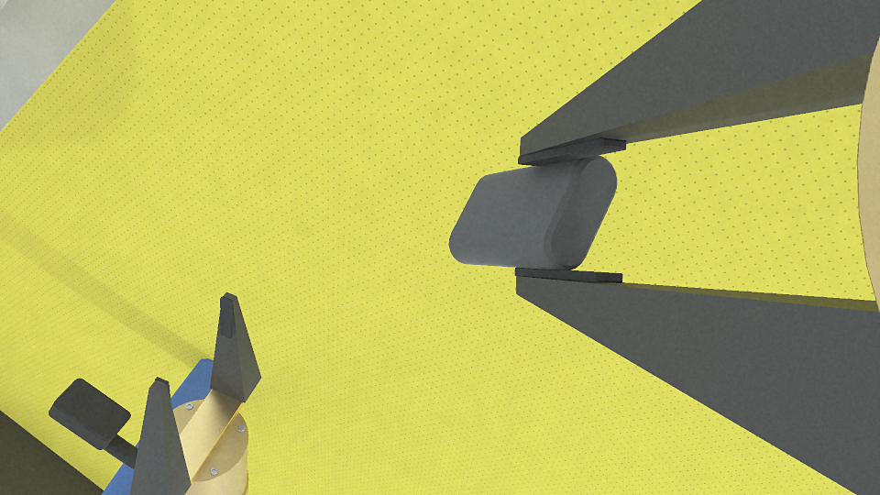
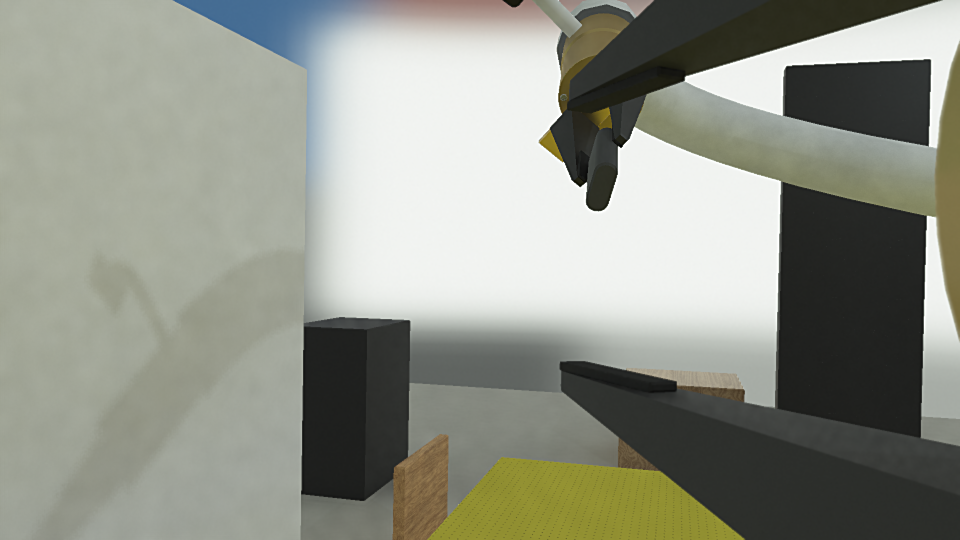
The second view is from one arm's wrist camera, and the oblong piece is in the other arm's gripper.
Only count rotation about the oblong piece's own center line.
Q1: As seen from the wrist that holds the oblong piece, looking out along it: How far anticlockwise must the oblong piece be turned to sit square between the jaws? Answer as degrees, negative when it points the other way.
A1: 28

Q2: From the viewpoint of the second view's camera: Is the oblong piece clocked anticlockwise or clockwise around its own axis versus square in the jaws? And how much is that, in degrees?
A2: Anticlockwise, 28°
